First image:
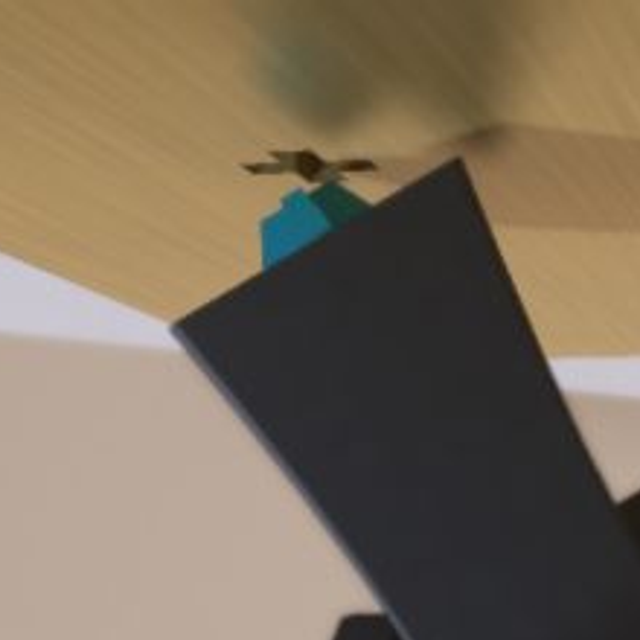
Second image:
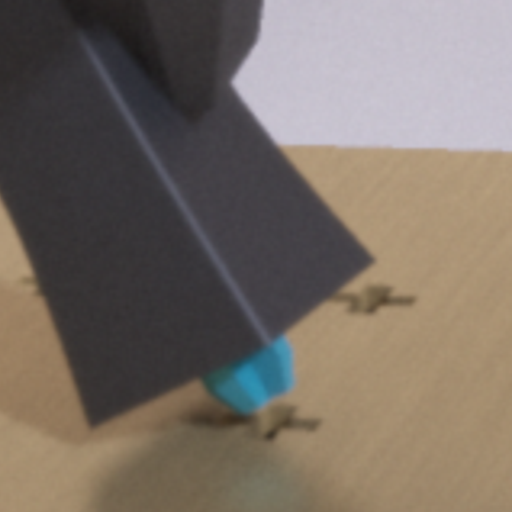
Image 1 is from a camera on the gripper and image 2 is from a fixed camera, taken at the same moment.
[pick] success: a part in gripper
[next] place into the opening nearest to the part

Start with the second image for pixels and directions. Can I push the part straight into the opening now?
No. Swing the part's back end 27 degrees to the right and 13 degrees nearer to the camera, pivoting on its tip. Turn it 9 degrees anticlockwise, as seen from its back end. Shift the part 1.7 mm further from the camera. Then slide it straight in.
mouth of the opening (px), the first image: (310, 167)
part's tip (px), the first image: (297, 202)
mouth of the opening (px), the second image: (270, 421)
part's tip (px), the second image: (266, 400)
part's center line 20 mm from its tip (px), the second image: (140, 184)
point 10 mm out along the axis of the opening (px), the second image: (266, 304)
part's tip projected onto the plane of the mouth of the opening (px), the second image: (267, 429)
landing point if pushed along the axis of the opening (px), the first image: (297, 160)
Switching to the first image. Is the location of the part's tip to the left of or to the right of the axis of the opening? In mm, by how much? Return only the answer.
left, 0.8 mm
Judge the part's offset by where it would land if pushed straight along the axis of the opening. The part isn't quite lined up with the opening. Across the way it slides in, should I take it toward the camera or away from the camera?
away
